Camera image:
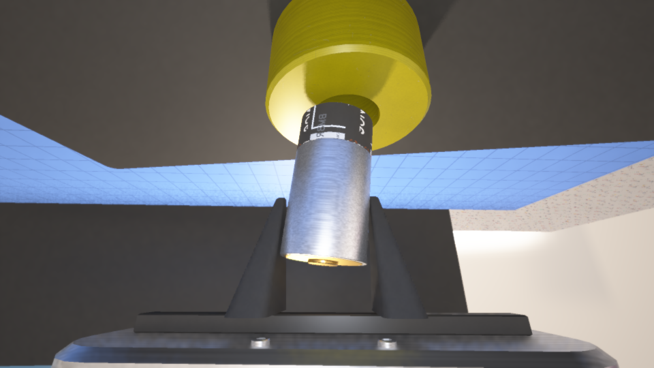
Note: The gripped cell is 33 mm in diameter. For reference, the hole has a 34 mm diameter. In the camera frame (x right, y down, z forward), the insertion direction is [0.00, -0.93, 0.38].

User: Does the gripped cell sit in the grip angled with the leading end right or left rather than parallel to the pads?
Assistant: right
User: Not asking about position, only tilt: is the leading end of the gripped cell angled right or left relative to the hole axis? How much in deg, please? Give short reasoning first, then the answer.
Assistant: Leading end at (337, 125)
50 mm back along its center line: (326, 231)
If it were straight, that would be at (338, 232)
The difference has a component of 12.9 px left
At about 2.54 px/mm, that's 12.9 / 2.54 = 5.1 mm
Its back end leans asin(5.1 / 50) = 6° that way, so its leading end points right
Answer: 6 degrees right
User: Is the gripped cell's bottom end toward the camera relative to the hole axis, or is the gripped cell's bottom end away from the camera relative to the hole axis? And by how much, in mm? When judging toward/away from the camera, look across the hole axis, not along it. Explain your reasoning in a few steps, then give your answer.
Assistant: Leading end at (337, 125), hole at (345, 117)
Gap along the axis ≈ 9.1 mm
Pushed straight in, it lands at (336, 109)
Its miss has a component of 9.0 px toward the camera
Scale that way ≈ 1.29 px/mm
Offset = 9.0 / 1.29 = 7.0 mm
Answer: 7.0 mm toward
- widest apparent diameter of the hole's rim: 68 px
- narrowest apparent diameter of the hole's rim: 42 px
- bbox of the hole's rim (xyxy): [312, 94, 380, 136]
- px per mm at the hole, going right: 2.0
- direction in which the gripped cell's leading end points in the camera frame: [0.10, -0.93, 0.36]
